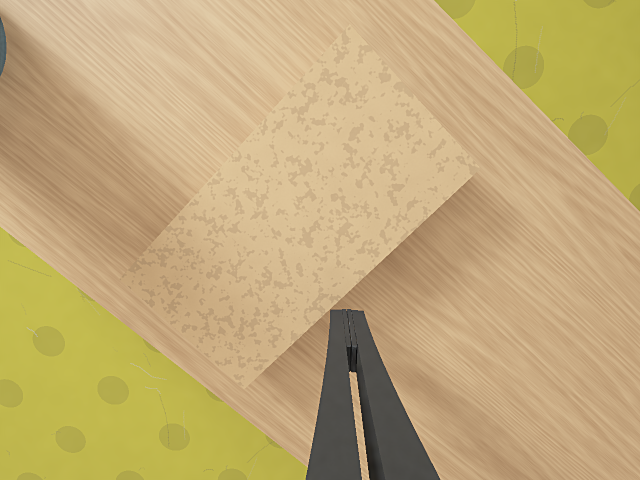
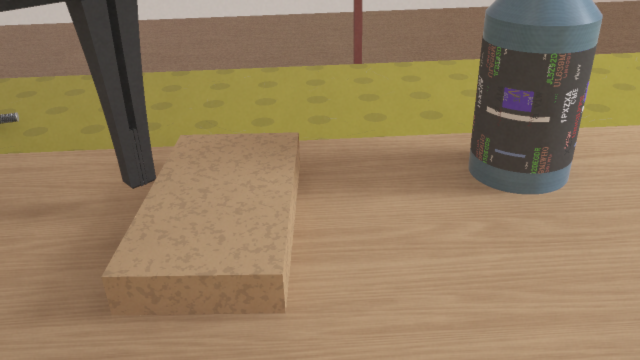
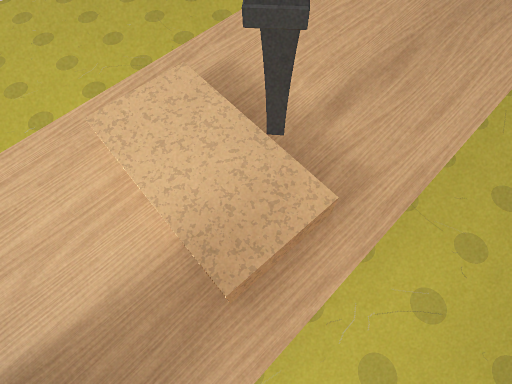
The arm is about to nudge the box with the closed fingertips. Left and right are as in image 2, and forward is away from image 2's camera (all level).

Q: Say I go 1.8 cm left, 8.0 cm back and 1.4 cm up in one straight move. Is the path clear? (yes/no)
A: yes
